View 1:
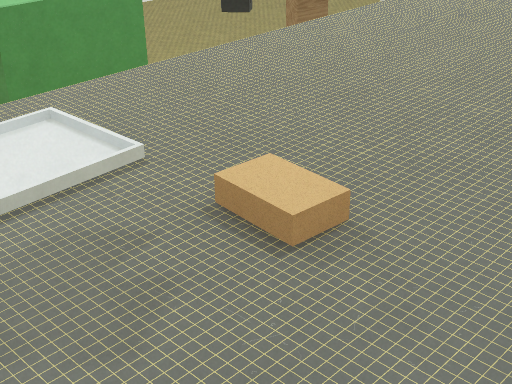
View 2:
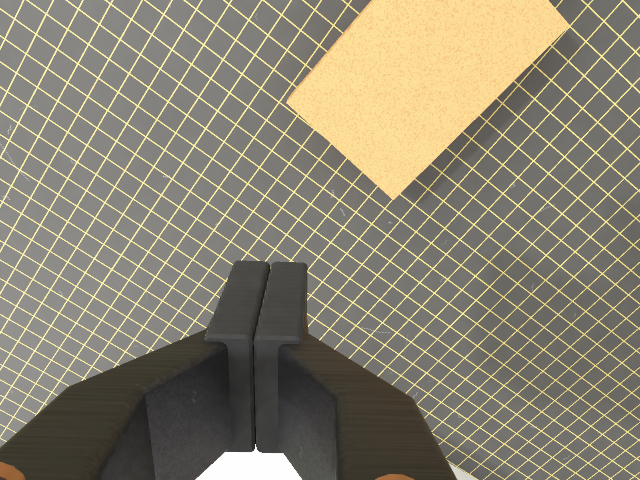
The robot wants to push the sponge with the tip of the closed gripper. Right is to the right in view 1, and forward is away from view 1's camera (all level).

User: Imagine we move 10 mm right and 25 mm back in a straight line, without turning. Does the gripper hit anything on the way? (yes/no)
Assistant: no
